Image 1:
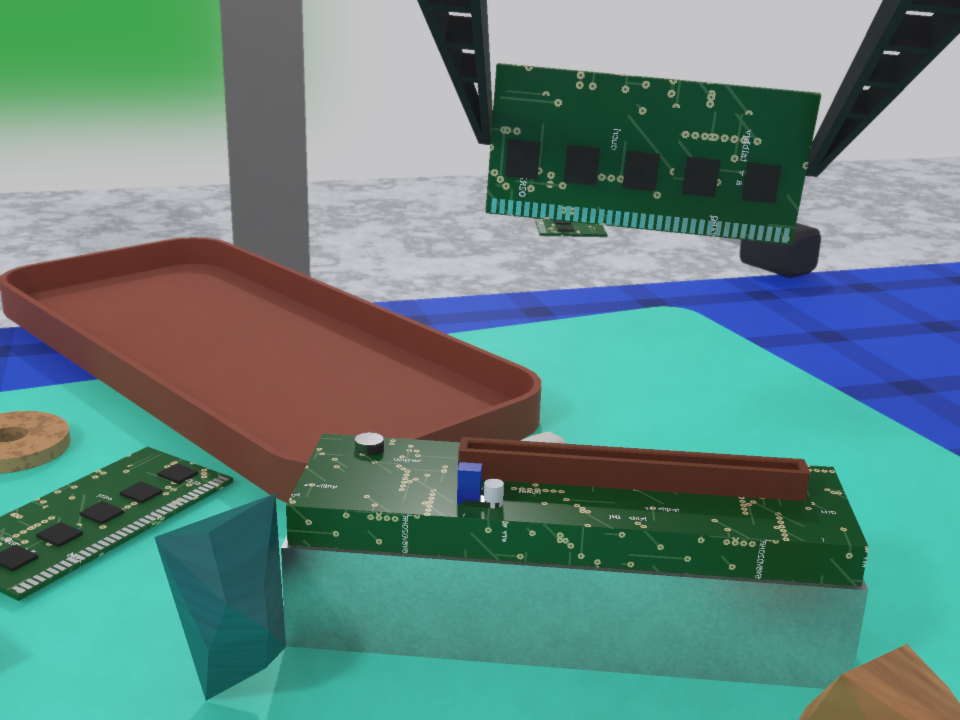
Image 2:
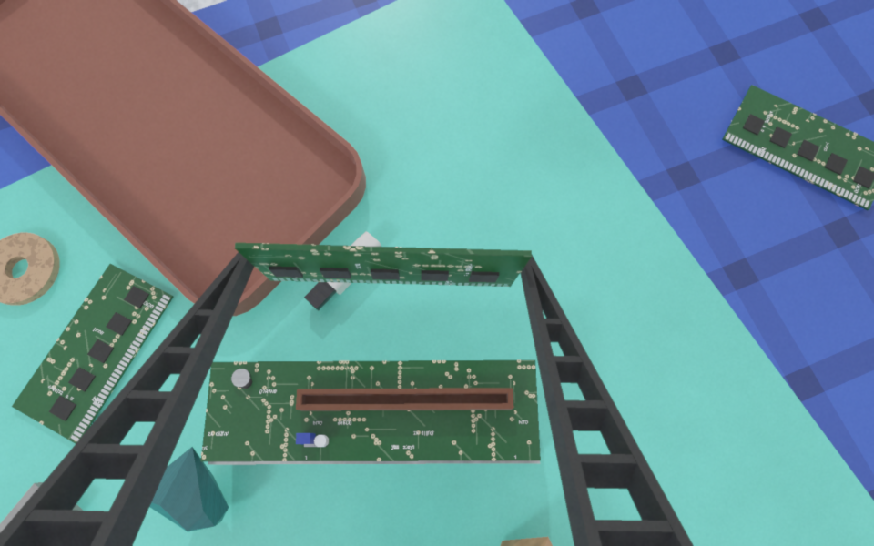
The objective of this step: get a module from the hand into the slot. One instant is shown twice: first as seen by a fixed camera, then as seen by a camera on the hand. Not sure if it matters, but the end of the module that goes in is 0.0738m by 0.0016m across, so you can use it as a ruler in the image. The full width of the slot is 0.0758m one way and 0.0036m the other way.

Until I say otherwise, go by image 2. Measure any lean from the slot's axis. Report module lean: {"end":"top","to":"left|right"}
{"end":"top","to":"right"}
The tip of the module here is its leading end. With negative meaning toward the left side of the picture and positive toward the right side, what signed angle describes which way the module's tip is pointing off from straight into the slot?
-3°
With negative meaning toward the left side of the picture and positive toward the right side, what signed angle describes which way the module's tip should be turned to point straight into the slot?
+3°
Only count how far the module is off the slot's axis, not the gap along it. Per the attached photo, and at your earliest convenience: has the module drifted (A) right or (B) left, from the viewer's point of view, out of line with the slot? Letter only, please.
B
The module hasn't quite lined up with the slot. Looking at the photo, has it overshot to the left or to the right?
It has overshot to the left.
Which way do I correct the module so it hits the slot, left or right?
right
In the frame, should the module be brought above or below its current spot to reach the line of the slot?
Below
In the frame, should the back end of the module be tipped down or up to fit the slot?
up
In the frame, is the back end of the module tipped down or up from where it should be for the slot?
down
